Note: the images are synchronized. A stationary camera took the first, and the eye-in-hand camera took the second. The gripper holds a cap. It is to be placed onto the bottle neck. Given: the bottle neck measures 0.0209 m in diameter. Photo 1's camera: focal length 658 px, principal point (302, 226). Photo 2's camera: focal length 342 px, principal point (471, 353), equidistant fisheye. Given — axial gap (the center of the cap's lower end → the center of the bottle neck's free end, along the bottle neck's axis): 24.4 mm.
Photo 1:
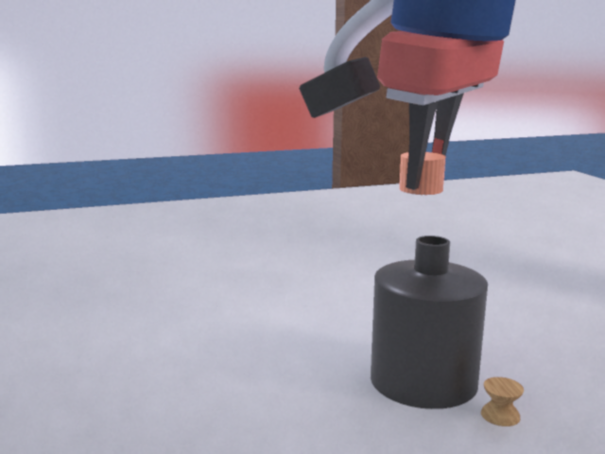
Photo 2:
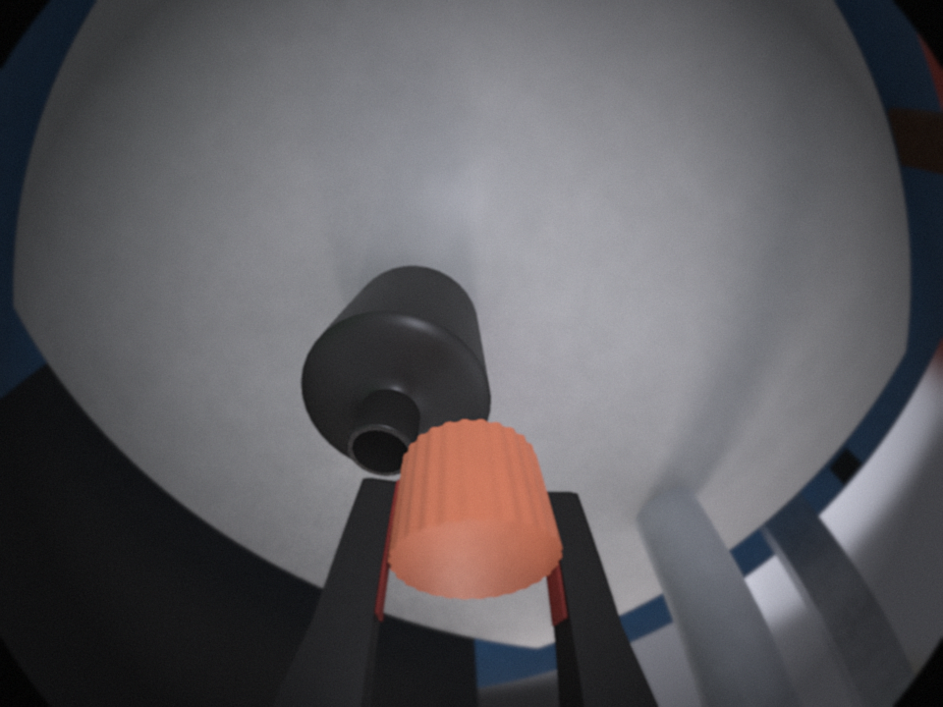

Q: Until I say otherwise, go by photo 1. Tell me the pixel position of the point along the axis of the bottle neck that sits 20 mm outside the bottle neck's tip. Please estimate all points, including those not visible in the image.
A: (435, 208)
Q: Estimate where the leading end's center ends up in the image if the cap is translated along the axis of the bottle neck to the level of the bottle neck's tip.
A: (418, 226)
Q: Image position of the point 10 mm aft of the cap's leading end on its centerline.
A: (422, 174)
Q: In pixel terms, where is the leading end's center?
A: (421, 189)
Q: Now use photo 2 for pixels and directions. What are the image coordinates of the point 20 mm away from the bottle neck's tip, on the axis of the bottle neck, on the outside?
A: (368, 504)
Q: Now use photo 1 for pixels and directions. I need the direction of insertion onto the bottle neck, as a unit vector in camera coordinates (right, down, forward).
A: [-0.01, 0.96, 0.29]
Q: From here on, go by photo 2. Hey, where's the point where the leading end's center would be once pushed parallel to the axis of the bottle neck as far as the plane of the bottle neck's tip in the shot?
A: (466, 405)
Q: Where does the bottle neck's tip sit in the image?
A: (380, 452)
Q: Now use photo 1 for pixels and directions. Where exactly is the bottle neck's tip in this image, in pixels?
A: (433, 240)
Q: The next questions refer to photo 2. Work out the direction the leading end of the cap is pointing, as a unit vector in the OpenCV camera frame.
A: [-0.04, -0.44, 0.90]
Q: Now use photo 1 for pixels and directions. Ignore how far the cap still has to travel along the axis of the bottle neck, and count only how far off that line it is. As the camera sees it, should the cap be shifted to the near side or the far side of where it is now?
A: the near side
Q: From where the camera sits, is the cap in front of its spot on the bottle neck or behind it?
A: behind
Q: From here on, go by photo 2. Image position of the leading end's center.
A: (470, 472)
